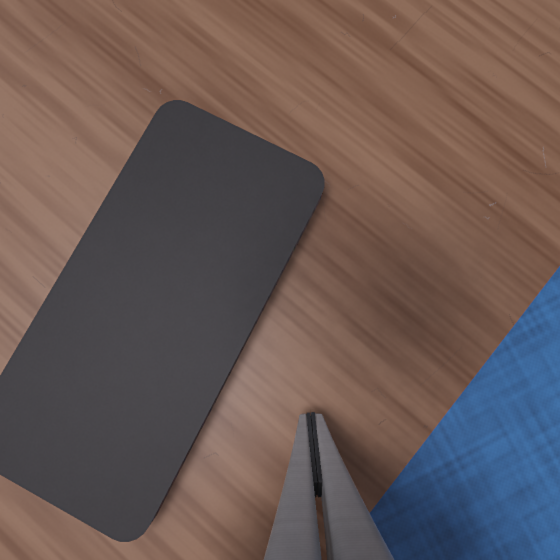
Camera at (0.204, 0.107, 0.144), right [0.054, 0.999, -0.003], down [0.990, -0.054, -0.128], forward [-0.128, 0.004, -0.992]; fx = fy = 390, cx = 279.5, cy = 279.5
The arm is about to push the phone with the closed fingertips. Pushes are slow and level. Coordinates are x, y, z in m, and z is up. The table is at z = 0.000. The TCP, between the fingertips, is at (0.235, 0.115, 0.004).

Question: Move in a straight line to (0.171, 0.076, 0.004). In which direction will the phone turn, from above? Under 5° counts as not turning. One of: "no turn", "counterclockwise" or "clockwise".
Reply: counterclockwise
